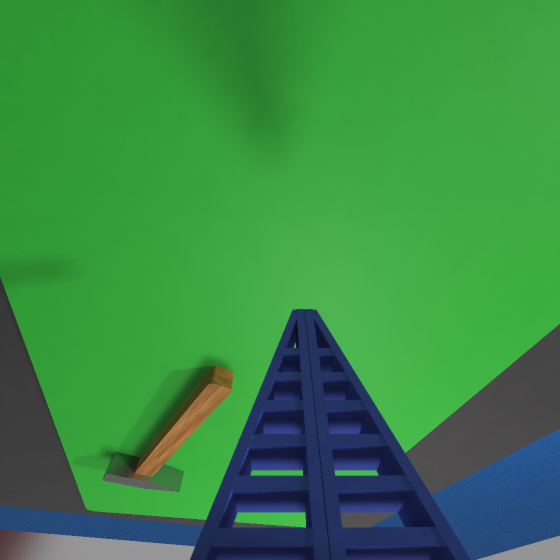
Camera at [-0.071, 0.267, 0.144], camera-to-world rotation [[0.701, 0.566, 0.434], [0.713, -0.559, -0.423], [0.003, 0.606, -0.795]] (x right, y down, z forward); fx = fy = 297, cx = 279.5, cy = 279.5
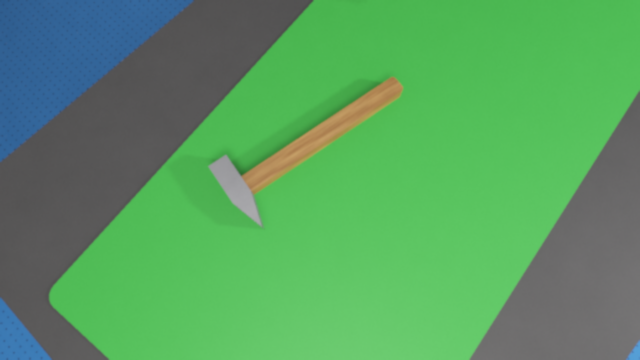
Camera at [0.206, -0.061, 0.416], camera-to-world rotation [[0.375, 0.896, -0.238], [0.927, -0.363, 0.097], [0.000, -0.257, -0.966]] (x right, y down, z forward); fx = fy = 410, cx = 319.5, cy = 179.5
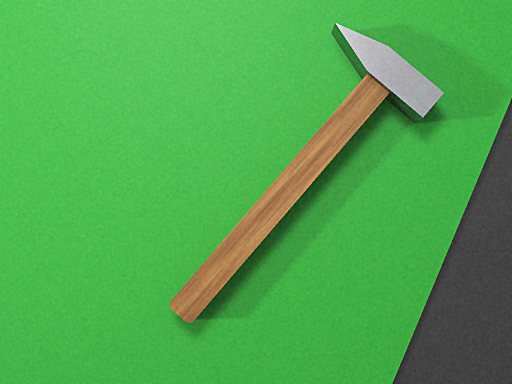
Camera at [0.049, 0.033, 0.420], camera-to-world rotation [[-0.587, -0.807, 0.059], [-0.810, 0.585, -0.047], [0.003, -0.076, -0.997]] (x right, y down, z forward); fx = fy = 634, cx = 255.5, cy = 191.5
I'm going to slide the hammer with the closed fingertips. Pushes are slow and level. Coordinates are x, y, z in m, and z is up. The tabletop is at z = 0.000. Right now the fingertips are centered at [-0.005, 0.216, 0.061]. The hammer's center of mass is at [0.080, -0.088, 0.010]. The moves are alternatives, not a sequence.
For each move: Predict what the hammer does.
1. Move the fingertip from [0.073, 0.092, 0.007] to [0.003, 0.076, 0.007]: It slides, and turns counterclockwise by about 15° (seen from above).
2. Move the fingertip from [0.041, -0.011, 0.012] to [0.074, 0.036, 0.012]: It slides, and turns clockwise by about 15° (seen from above).
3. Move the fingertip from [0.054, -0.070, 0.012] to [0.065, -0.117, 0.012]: It slides, and turns counterclockwise by about 30° (seen from above).
